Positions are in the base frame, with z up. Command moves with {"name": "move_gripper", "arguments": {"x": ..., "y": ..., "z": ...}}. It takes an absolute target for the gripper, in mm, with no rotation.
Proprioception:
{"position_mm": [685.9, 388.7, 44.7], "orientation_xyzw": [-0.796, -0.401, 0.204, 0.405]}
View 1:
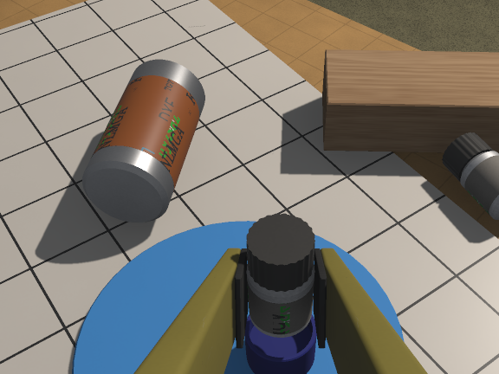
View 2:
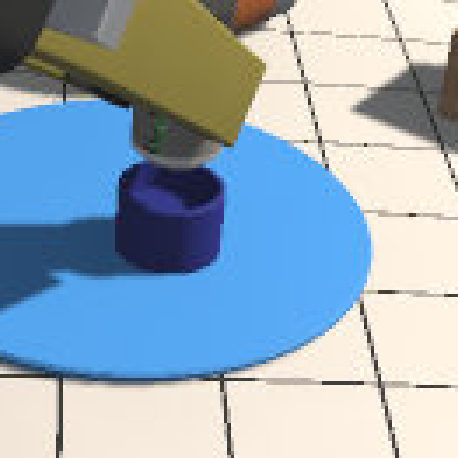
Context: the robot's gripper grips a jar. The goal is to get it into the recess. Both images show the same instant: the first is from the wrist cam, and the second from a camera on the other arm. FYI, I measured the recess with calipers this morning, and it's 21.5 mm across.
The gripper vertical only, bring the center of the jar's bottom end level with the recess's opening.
{"name": "move_gripper", "arguments": {"x": 685.9, "y": 388.7, "z": 36.1}}

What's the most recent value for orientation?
[-0.796, -0.401, 0.204, 0.405]
